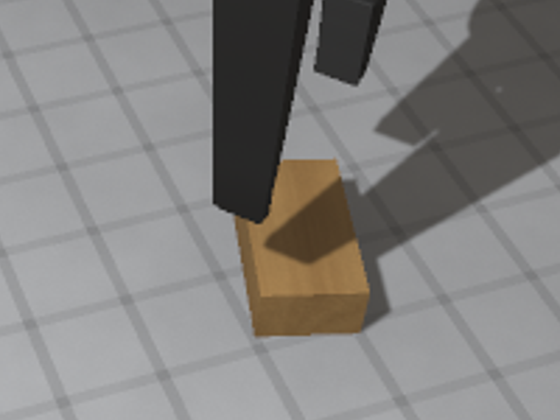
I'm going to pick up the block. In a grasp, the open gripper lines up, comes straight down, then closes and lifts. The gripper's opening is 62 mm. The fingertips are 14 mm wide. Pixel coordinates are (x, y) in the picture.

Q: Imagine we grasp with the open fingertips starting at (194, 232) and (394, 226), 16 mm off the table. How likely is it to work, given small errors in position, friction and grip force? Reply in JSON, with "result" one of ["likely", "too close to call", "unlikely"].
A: {"result": "too close to call"}
